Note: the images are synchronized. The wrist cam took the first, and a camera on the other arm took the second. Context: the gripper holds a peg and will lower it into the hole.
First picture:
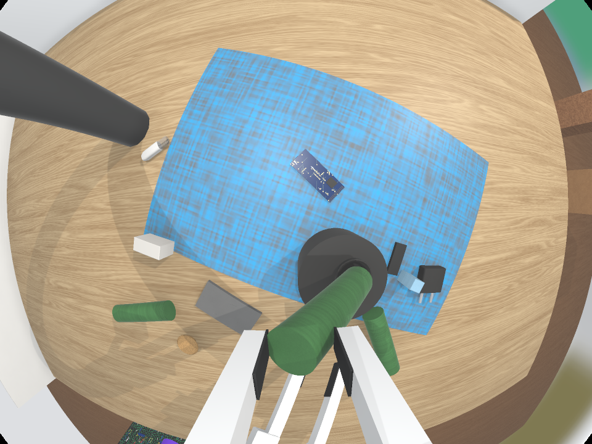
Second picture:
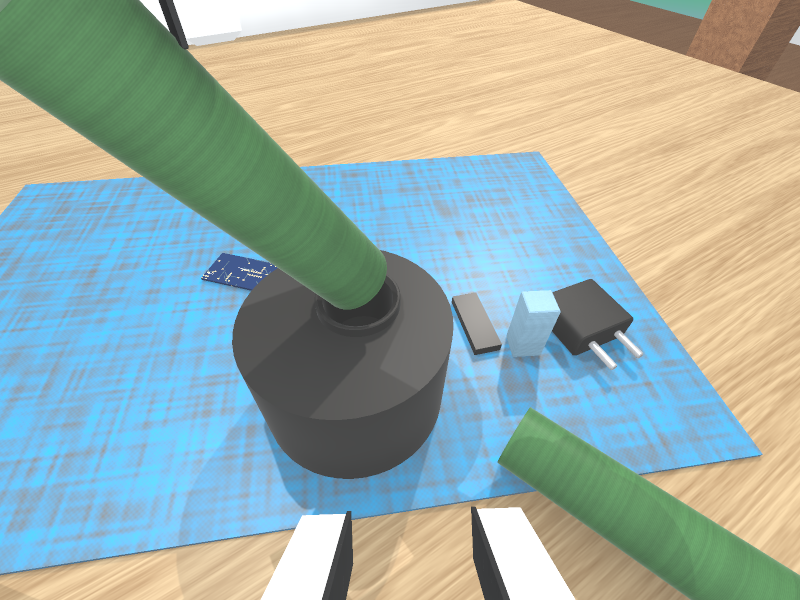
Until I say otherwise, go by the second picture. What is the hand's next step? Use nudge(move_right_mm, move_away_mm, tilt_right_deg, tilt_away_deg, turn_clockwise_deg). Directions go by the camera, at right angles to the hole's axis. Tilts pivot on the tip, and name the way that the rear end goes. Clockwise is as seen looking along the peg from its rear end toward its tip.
nudge(0.4, 0.1, 28, 12, 0)
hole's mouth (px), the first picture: (354, 277)
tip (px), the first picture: (357, 281)
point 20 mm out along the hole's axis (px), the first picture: (359, 284)
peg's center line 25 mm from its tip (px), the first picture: (349, 290)
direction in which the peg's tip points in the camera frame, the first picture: [0.51, -0.08, 0.86]
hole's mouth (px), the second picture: (357, 295)
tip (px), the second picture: (354, 276)
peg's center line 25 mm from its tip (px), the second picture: (319, 246)
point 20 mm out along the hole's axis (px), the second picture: (354, 261)
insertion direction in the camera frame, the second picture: [-0.01, 0.67, 0.74]
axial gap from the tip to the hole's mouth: 12.0 mm
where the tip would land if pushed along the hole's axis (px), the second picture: (356, 295)
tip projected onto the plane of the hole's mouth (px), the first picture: (354, 277)
